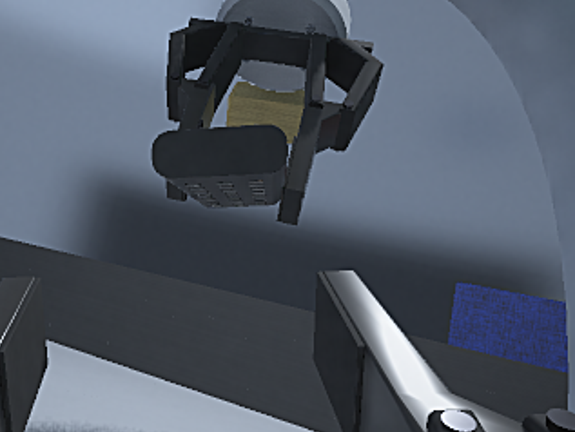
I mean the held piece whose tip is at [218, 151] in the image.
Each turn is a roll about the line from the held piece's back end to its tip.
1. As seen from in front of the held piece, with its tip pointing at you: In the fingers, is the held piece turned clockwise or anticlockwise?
anticlockwise
